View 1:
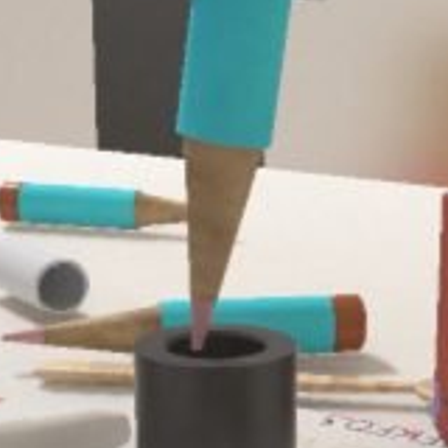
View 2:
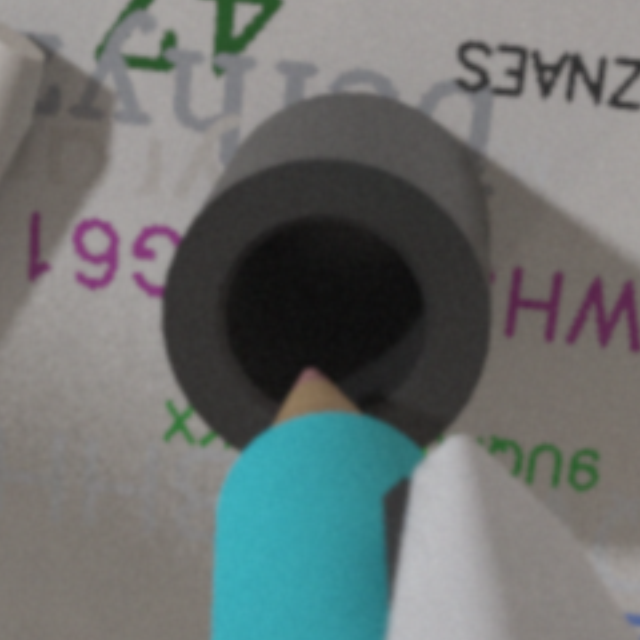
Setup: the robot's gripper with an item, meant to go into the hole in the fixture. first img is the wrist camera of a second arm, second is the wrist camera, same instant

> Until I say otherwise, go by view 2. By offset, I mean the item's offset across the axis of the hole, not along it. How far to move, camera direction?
5.3 mm toward the camera.
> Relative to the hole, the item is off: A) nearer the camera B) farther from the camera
B
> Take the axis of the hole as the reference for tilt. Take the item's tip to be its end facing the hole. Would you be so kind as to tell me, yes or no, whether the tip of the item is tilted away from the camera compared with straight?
Yes
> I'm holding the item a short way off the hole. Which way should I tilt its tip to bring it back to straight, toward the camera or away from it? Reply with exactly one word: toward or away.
toward
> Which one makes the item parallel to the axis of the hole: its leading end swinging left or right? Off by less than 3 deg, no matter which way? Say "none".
right
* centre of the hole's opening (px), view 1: (216, 343)
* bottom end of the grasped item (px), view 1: (197, 348)
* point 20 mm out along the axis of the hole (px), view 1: (215, 241)
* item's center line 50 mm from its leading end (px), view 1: (231, 82)
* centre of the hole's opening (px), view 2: (325, 323)
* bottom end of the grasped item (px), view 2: (311, 377)
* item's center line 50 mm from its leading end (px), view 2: (338, 572)
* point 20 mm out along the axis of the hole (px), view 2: (305, 393)
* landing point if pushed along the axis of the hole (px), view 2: (311, 377)
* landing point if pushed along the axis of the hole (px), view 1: (197, 349)
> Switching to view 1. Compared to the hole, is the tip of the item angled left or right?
Left.
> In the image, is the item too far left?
Yes
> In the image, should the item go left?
No
